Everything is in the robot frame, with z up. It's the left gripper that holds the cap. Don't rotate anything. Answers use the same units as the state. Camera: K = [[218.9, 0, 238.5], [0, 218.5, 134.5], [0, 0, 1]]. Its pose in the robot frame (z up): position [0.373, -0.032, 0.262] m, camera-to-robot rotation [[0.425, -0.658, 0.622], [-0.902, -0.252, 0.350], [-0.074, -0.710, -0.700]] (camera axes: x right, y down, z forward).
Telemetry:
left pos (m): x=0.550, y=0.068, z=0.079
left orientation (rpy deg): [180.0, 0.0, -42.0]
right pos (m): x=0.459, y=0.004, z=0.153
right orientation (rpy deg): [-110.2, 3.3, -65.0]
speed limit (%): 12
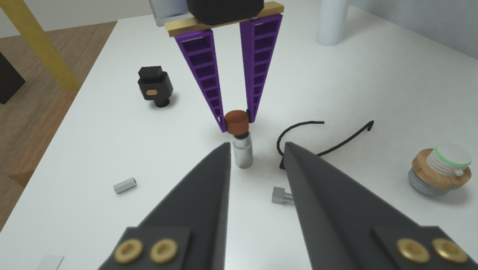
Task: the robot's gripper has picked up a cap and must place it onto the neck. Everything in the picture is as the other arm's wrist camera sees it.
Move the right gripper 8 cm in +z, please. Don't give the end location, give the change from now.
x=0.000, y=0.000, z=0.080
